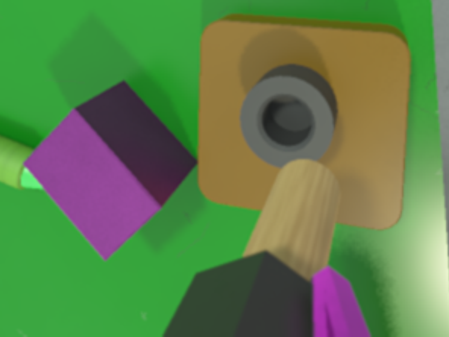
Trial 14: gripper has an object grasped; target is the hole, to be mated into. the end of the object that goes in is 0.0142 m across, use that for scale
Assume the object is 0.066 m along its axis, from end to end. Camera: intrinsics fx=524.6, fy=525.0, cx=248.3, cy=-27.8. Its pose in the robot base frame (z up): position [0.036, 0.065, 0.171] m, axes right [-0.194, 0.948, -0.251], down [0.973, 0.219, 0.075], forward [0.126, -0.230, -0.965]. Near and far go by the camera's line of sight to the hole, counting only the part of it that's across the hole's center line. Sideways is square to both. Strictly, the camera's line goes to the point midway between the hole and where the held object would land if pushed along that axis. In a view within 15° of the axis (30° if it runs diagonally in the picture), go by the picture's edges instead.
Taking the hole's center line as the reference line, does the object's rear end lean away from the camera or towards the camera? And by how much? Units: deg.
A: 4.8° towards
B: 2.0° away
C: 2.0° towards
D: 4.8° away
D
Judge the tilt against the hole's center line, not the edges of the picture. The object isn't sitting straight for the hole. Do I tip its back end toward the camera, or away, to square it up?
Toward
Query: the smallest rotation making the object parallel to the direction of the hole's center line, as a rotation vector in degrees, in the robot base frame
[-1, -5, 0]
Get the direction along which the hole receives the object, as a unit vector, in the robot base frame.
[0.00, 0.00, -1.00]
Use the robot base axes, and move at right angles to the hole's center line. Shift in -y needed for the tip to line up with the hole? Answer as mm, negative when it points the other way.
11.1
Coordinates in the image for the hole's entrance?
(285, 122)
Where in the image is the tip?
(307, 189)
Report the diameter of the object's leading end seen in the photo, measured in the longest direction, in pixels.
67 px
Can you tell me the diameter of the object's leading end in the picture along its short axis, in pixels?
57 px
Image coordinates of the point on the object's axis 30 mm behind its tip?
(276, 289)
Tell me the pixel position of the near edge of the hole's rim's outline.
(294, 100)
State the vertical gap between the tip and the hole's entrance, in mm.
31.6 mm
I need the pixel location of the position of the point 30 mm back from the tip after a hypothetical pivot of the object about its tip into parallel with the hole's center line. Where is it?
(281, 277)
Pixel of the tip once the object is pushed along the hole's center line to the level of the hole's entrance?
(324, 135)
